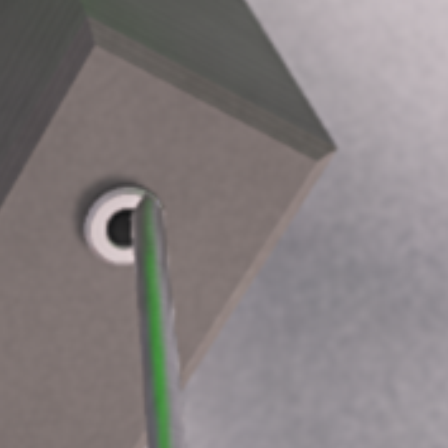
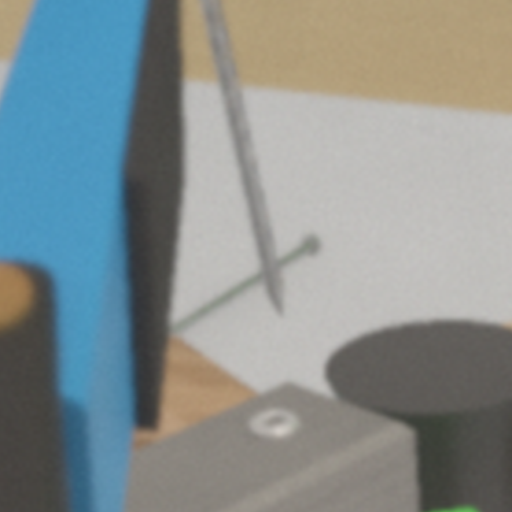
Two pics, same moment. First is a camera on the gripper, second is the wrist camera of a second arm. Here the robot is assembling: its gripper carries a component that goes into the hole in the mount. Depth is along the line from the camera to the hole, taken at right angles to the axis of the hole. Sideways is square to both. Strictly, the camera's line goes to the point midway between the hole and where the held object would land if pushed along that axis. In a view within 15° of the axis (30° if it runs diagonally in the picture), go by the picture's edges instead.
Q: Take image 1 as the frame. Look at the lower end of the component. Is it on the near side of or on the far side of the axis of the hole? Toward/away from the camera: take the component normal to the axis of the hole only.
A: near side
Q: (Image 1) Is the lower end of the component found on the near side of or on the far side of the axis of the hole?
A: near side
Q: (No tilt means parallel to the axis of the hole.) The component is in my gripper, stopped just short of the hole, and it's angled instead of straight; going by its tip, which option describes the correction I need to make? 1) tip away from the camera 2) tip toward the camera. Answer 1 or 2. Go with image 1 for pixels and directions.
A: 1
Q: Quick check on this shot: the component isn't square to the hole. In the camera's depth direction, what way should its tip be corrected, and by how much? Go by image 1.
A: Away from the camera, 4°
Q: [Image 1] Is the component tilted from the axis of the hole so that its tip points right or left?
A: right
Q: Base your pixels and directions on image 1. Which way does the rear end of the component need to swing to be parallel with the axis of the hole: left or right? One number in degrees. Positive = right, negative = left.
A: 8
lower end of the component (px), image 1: (146, 195)
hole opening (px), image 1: (126, 228)
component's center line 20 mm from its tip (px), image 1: (158, 337)
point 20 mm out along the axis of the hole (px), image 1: (166, 334)
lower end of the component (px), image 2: (281, 316)
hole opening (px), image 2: (273, 419)
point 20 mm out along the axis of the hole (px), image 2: (260, 255)
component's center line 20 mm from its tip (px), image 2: (245, 158)
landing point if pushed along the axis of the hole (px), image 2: (287, 397)
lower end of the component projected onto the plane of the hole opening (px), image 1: (126, 147)
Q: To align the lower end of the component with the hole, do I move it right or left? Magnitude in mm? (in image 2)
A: 1.8 mm left
